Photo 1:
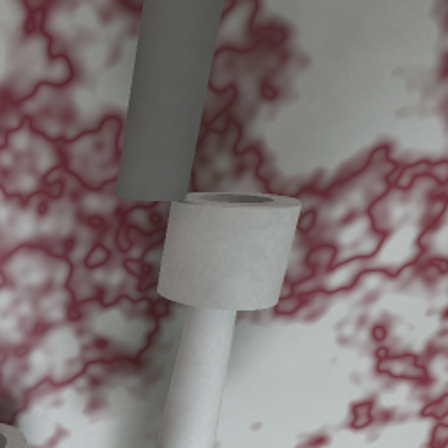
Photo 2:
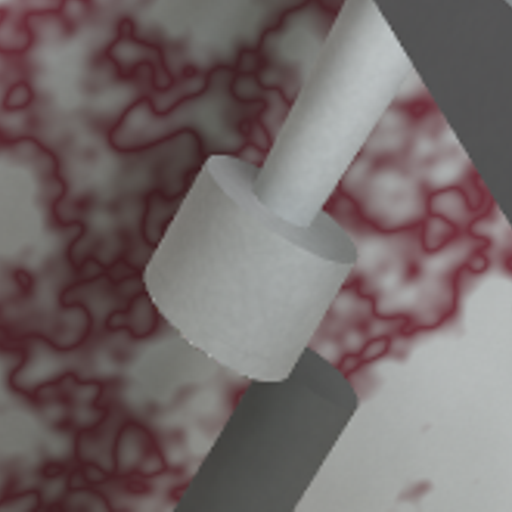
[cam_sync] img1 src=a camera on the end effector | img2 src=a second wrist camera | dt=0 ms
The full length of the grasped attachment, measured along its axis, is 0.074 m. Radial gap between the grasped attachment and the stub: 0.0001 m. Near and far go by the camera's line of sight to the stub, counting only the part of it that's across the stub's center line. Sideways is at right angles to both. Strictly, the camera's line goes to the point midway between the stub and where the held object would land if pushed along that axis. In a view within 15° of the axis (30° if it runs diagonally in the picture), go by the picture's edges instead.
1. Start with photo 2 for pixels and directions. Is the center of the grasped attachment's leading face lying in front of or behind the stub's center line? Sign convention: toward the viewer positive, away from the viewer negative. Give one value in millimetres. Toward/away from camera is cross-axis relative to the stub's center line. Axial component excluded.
6.9
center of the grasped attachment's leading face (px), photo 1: (234, 198)
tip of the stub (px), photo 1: (149, 196)
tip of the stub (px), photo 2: (316, 372)
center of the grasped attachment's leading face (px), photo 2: (214, 320)
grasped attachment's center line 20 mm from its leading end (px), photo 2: (307, 159)
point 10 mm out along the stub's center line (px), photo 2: (364, 294)
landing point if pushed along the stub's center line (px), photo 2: (213, 323)
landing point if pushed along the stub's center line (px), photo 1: (235, 196)
